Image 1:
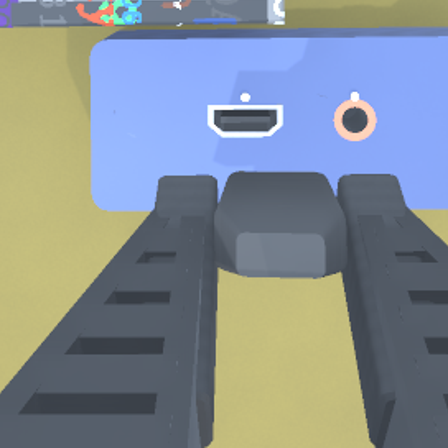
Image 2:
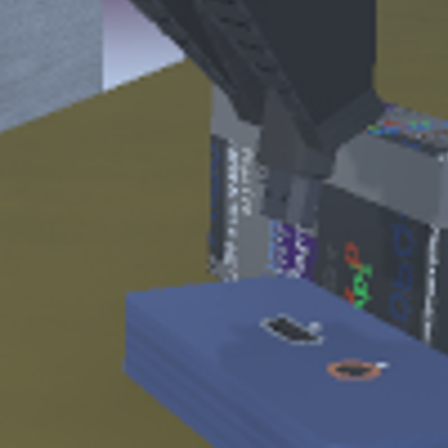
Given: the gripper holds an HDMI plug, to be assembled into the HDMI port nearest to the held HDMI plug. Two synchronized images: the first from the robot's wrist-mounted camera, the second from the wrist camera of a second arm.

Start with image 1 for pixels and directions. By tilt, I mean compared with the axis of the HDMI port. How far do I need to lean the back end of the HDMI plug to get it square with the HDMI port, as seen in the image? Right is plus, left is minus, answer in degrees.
2°

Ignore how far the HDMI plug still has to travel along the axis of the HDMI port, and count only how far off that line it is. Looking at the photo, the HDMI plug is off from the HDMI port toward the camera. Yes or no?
No

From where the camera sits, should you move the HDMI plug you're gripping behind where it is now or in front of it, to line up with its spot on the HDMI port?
In front

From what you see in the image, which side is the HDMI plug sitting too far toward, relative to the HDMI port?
The right

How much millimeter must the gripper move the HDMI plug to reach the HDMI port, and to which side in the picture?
5 mm to the left

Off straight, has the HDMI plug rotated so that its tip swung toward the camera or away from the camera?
Away from the camera

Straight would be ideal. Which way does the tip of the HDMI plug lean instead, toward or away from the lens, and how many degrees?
Away from the lens, 11°

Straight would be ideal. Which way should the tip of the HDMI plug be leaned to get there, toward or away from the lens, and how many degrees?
Toward the lens, 11°
